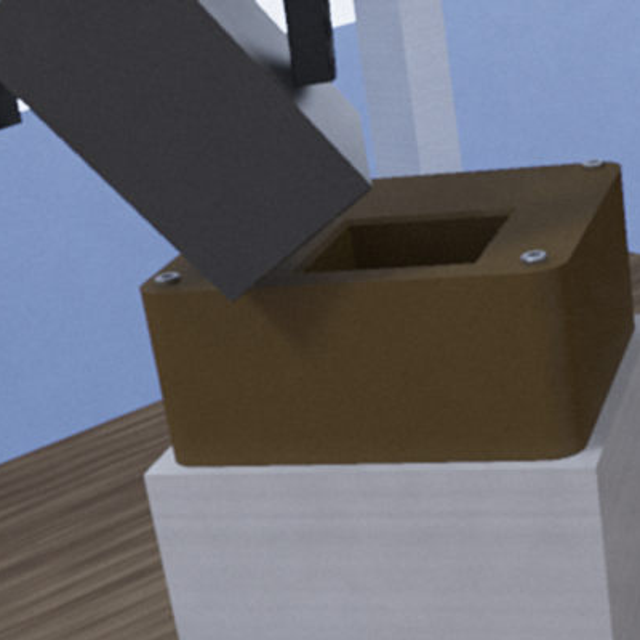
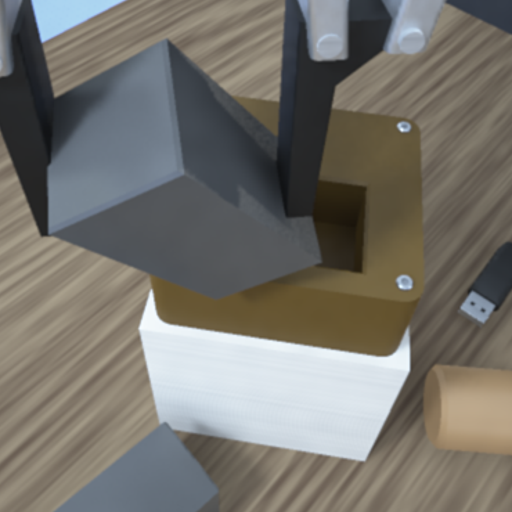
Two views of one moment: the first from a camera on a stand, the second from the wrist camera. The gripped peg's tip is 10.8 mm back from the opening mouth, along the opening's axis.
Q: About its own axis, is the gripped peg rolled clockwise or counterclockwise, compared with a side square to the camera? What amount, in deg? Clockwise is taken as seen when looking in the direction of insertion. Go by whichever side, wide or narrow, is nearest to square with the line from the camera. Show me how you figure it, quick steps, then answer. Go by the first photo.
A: Across its lower end, its midline runs from x=237, y=260 to x=365, y=154
Square to the camera, that would run from x=240, y=269 to x=361, y=147
So it's rolled about 16° clockwise
Final answer: 16 deg clockwise
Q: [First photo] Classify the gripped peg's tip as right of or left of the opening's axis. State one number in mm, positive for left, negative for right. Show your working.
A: Lower end at x=300, y=208, opening at x=406, y=239
Gap along the axis ≈ 10.8 mm
Pushed straight in, it lands at x=310, y=268
Its miss has a component of 99.2 px left
Scale that way ≈ 5.66 px/mm
Offset = 99.2 / 5.66 = 17.5 mm
Final answer: 17.5
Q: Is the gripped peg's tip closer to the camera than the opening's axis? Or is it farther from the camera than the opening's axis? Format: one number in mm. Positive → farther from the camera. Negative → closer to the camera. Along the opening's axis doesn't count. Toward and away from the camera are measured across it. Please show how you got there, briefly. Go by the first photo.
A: The first photo: lower end at x=300, y=208, opening at x=406, y=239
The second photo: lower end at x=258, y=227, opening at x=311, y=217
Let g be the gap along the axis, d the offset away from the first photo's camera, and s the offset to the right in the first photo
s ≈ -17.5 mm
In the first photo it looks 7.9 mm out along the axis: 0.96 g + 0.26 d + 0.01 s = 7.9
In the second photo it looks -4.9 mm out along the axis: 0.61 g + 0.74 d + 0.28 s = -4.9
Solving: g = 10.8 mm, d = -8.9 mm
Final answer: -8.9
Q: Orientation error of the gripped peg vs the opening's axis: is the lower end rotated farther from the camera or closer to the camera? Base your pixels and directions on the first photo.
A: farther
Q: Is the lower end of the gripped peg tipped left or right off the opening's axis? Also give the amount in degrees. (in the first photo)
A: 33 deg right
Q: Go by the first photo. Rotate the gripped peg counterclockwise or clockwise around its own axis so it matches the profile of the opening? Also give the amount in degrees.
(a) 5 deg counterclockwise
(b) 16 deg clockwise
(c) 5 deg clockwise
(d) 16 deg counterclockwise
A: b
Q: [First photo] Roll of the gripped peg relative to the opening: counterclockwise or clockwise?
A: counterclockwise
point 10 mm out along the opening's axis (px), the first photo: x=398, y=185
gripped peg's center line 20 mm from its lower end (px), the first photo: x=219, y=126
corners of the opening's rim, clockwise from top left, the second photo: x=265, y=170, x=367, y=184, x=362, y=271, x=249, y=254
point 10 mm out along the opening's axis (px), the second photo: x=314, y=196
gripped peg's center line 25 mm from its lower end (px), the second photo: x=208, y=196
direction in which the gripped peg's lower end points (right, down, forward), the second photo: [0.47, 0.37, 0.80]
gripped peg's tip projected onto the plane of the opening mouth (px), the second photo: x=257, y=250
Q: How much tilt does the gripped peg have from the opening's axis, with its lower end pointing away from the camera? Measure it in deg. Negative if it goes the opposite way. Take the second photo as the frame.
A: 21
